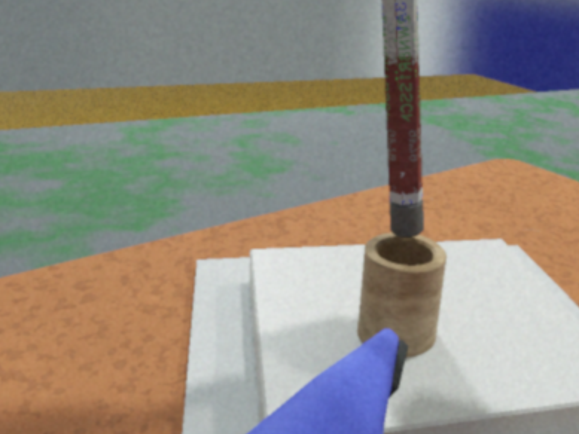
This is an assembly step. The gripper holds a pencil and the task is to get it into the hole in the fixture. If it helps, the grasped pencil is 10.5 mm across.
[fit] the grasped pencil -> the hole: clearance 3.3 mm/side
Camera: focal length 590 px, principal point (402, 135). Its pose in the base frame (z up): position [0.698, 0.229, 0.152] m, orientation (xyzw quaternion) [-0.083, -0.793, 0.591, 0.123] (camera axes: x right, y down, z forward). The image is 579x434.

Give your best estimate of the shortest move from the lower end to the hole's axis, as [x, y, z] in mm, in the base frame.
[2.0, 6.0, 0.0]
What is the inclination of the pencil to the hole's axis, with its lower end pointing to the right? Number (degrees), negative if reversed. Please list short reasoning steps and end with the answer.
Lower end at (407, 232)
50 mm back along its center line: (402, 71)
If it were straight, that would be at (424, 72)
The difference has a component of 22.8 px to the left
At about 3.5 px/mm, that's 22.8 / 3.5 = 6.5 mm
Its top leans asin(6.5 / 50) = 7° that way, so its lower end points to the right
Answer: 7
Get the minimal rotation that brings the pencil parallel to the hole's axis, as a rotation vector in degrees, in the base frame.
[-3, -7, 0]
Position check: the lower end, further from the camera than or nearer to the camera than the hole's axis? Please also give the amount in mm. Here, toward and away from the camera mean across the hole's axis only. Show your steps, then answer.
Lower end at (407, 232), hole at (405, 250)
Gap along the axis ≈ 3.0 mm
Pushed straight in, it lands at (406, 241)
Its miss has a component of 9.3 px further from the camera
Scale that way ≈ 1.48 px/mm
Offset = 9.3 / 1.48 = 6.3 mm
Answer: 6.3 mm further
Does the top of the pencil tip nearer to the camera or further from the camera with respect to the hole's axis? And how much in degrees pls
1° further
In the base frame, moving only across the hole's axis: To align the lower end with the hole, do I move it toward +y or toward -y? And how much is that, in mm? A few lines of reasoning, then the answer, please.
Move to the right ≈ 0.1 mm, along [-0.94, 0.33, 0.00]
Move further from the camera ≈ -6.3 mm, along [-0.33, -0.94, 0.00]
y: 0.1 × 0.33 + -6.3 × -0.94 = 6.0 mm
Answer: 6.0 mm +y
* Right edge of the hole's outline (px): (434, 253)
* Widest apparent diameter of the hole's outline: 57 px
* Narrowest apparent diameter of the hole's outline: 26 px
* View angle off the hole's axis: 63°
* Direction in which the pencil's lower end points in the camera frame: [0.03, 0.97, 0.25]
